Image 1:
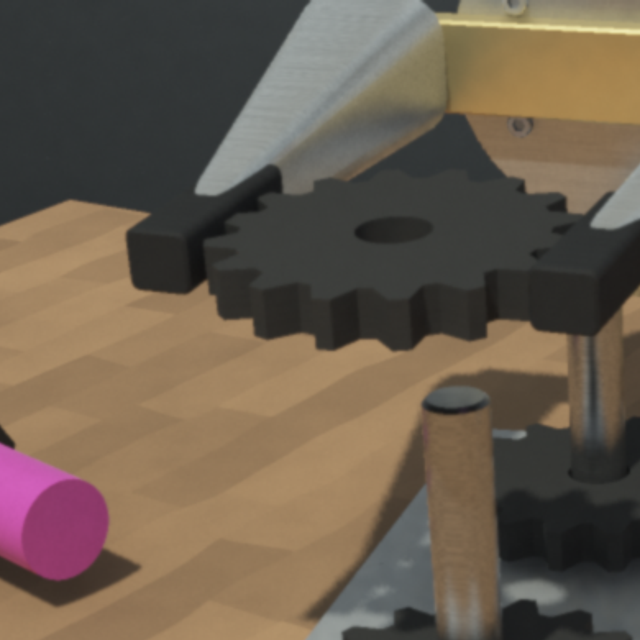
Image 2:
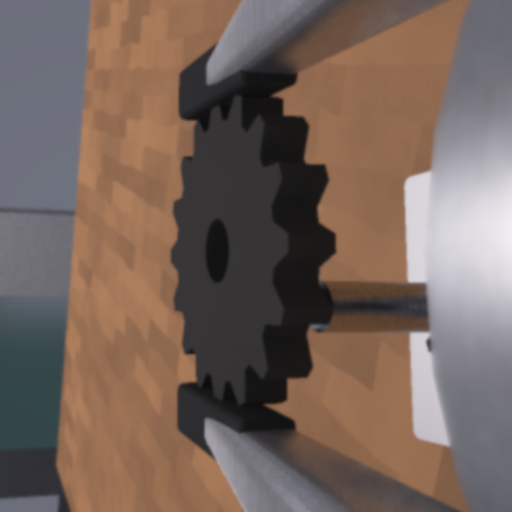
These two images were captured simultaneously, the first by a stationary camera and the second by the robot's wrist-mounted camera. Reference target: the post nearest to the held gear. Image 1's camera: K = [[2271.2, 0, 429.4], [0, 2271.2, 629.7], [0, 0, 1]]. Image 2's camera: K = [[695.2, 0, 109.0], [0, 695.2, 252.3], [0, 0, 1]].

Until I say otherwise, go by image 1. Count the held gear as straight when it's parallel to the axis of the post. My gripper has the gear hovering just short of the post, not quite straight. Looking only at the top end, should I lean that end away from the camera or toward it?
Away from the camera.
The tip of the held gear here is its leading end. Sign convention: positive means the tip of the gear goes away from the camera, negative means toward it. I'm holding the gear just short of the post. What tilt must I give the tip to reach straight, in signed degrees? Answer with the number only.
-3
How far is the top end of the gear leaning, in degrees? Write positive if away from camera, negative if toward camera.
-3°
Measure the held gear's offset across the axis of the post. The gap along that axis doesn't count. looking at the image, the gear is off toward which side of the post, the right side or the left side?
the left side
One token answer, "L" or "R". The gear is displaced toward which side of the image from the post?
L
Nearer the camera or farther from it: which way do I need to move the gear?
Nearer the camera.
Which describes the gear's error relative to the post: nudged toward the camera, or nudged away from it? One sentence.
It's nudged away from the camera.
